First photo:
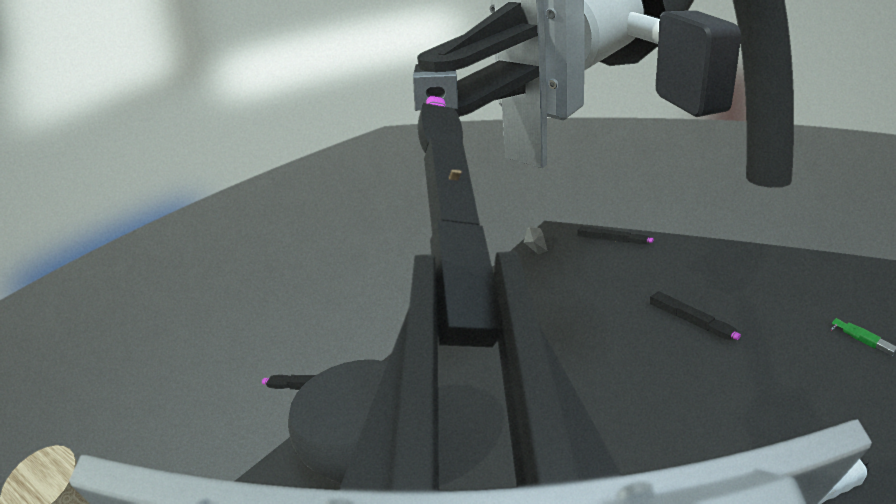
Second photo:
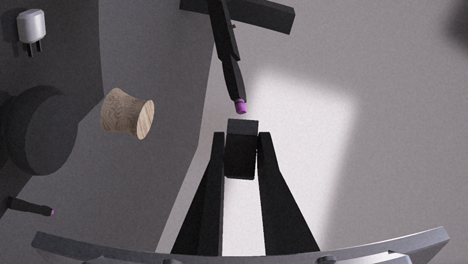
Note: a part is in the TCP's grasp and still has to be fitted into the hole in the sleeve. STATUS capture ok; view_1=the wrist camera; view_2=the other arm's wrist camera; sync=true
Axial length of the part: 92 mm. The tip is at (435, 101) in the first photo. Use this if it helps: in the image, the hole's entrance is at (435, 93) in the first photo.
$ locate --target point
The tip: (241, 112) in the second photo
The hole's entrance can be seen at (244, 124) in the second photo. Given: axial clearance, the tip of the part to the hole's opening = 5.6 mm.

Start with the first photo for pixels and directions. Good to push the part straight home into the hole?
Not yet. Swing the part's tail end 5° left and 16° toward the top of the picture, pivoting on its tip. Twist it 16° counterclockwise, as seen from its tail end. Move the part 1.6 mm toward the top of the picture. Then guide it straight in.
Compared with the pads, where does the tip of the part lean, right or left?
left
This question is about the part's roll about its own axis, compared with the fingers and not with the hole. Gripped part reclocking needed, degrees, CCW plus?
+17°
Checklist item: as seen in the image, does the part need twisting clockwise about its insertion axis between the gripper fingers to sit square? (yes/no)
No
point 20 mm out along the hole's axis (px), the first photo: (435, 108)
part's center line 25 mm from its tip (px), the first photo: (442, 144)
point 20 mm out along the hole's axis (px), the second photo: (247, 84)
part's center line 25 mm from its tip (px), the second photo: (230, 64)
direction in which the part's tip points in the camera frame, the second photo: [0.20, 0.96, -0.22]
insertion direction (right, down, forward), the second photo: [-0.09, 0.96, -0.27]
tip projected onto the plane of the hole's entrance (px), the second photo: (240, 124)
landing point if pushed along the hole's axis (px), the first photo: (435, 97)
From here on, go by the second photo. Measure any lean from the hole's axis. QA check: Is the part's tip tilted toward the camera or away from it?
The tip is tilted 3° away from the camera.
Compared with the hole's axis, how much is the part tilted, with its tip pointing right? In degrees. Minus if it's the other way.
+17
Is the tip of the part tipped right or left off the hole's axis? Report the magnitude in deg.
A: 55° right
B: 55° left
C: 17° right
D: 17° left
C
